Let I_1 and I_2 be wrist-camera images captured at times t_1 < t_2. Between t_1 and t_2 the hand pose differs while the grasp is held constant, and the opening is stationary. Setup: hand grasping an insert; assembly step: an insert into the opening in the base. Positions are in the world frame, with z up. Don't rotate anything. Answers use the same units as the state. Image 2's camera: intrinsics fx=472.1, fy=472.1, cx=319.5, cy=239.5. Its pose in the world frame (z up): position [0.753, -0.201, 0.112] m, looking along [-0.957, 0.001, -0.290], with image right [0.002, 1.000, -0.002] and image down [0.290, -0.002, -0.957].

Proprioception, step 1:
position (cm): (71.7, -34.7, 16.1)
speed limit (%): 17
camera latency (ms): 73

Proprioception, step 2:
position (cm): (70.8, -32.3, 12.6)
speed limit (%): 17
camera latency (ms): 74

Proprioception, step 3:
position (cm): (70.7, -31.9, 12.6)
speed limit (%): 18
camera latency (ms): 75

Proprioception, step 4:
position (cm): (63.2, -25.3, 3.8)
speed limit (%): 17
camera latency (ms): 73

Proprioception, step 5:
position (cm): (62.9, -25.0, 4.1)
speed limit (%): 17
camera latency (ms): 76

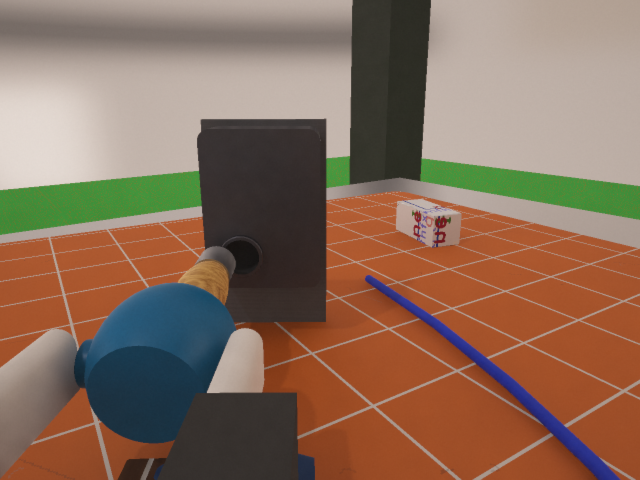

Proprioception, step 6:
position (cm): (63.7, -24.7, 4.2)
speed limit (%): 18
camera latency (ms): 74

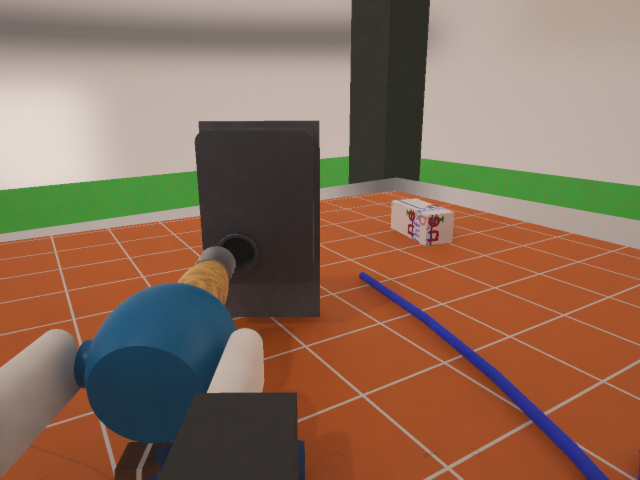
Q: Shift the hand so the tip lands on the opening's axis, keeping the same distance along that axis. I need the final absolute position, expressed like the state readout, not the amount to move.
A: (63.7, -24.1, 4.2)

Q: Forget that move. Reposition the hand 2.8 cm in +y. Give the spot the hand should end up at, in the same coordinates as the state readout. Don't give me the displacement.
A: (63.7, -21.9, 4.2)

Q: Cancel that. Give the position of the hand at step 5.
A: (62.9, -25.0, 4.1)
